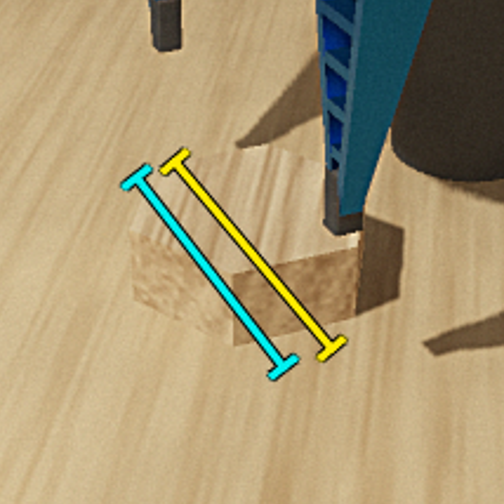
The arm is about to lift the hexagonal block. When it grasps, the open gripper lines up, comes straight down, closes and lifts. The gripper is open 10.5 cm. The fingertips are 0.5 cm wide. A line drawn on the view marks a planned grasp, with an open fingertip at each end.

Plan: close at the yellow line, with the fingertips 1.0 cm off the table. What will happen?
It's held firmly, and lifts cleanly.
